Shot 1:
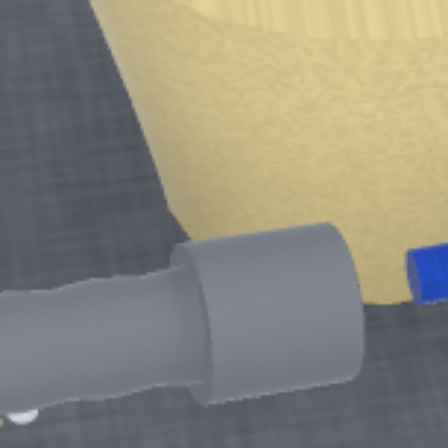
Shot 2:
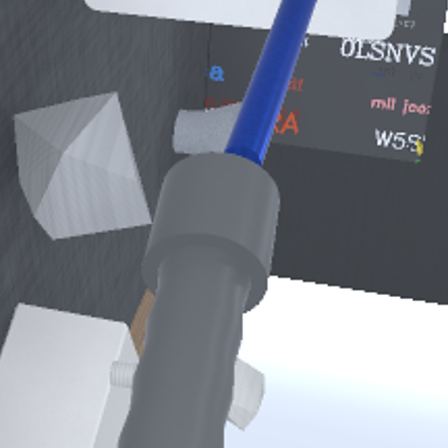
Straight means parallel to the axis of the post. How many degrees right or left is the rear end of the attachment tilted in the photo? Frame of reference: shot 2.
6° right.
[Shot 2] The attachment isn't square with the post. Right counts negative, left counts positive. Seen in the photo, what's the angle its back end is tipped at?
-6°
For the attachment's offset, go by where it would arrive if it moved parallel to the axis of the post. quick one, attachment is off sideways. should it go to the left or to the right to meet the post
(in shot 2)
to the right
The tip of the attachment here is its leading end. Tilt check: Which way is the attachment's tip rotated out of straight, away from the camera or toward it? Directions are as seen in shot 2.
The tip is rotated 2° toward the camera.
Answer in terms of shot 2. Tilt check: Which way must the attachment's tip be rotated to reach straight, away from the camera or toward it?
The tip must be rotated 2° away from the camera.
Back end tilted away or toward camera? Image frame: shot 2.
away
